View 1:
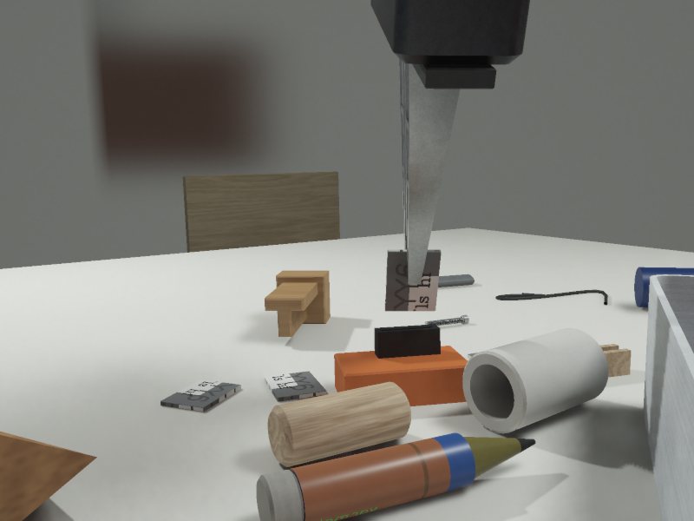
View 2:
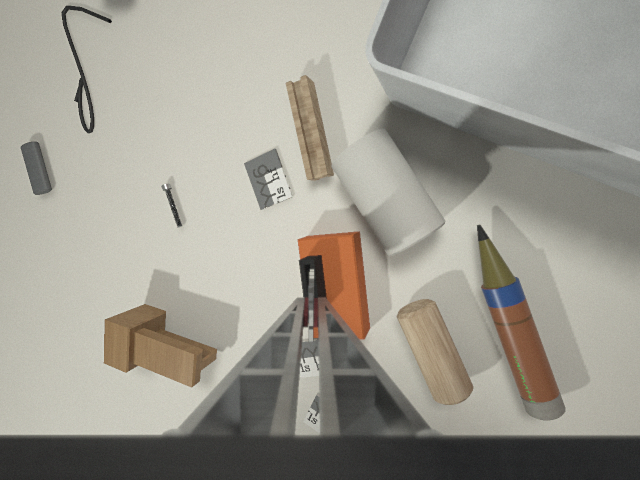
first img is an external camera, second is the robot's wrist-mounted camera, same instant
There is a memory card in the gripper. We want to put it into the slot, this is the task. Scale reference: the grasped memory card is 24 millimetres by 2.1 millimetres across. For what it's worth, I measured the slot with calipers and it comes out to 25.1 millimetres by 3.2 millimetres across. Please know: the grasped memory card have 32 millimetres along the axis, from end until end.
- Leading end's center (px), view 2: x=311, y=292
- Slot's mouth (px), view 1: x=407, y=328
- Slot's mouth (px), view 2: x=309, y=287
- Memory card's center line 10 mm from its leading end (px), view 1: x=411, y=292
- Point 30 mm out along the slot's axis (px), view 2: x=285, y=305
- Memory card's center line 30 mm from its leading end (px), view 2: x=311, y=312
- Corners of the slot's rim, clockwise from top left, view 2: x=303, y=265, x=309, y=264, x=315, y=309, x=309, y=309
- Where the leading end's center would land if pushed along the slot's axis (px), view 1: x=410, y=330
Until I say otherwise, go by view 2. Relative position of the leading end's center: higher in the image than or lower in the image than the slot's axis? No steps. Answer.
Higher
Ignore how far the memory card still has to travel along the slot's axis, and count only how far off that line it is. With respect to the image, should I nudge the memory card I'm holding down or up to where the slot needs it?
down
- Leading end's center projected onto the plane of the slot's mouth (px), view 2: x=318, y=287
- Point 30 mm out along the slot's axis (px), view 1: x=406, y=267
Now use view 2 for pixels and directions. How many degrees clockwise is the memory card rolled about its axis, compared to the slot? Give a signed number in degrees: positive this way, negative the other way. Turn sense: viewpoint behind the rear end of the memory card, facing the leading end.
+8
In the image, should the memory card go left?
Yes
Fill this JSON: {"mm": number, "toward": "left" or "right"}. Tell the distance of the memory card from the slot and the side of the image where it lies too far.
{"mm": 5.2, "toward": "right"}
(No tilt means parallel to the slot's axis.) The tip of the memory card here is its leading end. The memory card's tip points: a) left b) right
a
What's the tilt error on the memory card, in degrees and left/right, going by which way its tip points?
20° left
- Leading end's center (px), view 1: x=410, y=310
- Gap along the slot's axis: 10.1 mm
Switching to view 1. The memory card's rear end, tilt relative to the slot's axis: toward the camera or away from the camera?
Toward
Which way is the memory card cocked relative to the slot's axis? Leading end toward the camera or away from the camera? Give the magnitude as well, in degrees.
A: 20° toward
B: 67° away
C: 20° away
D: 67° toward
C
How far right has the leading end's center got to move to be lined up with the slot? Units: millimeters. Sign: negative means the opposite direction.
-1.5
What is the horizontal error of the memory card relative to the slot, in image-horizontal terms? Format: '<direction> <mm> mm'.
right 1.5 mm
